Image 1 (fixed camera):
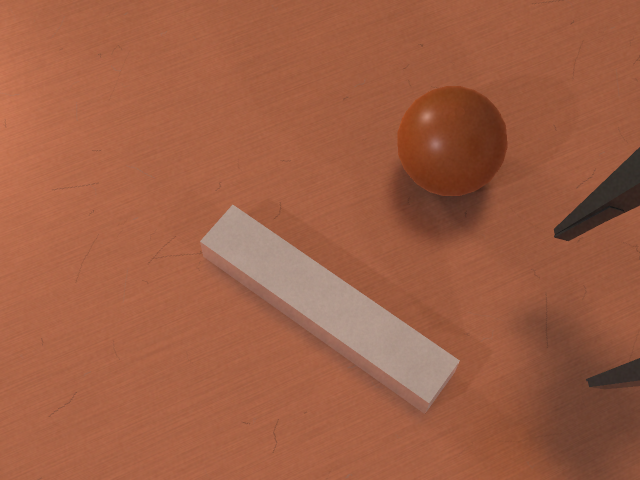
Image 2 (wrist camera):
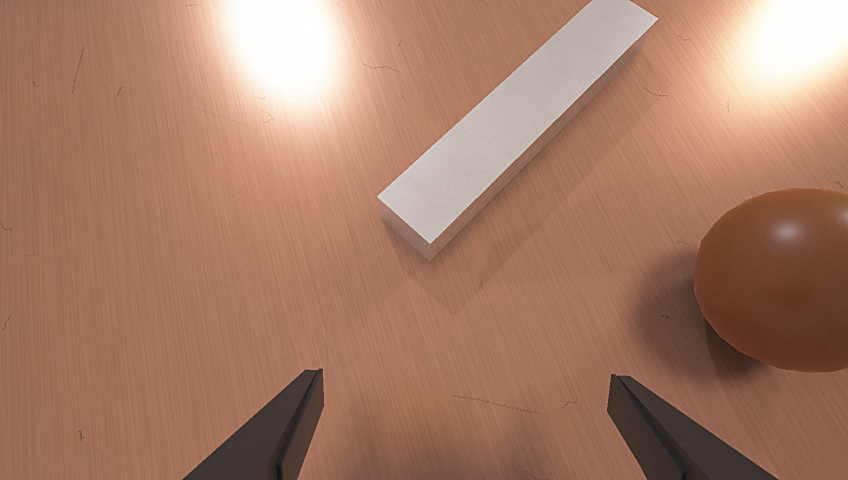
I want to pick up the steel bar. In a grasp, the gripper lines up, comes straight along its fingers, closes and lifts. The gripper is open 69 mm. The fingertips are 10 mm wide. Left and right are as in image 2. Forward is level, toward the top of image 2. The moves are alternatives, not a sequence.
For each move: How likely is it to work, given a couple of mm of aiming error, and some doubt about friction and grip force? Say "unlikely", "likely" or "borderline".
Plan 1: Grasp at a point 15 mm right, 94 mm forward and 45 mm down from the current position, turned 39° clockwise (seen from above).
likely
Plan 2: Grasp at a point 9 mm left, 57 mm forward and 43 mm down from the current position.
unlikely
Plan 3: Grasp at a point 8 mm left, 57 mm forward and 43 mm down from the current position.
unlikely
